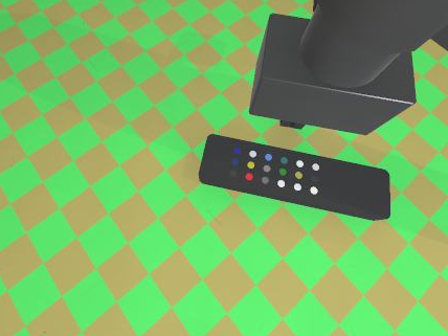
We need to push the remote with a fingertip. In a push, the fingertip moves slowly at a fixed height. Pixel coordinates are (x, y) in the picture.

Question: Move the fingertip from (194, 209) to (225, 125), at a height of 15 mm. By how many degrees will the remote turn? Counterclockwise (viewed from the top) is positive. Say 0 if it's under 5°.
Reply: -33

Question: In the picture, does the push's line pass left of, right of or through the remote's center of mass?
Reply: Left of it

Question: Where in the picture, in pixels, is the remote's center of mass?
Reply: (291, 176)

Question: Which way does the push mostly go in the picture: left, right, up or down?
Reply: up
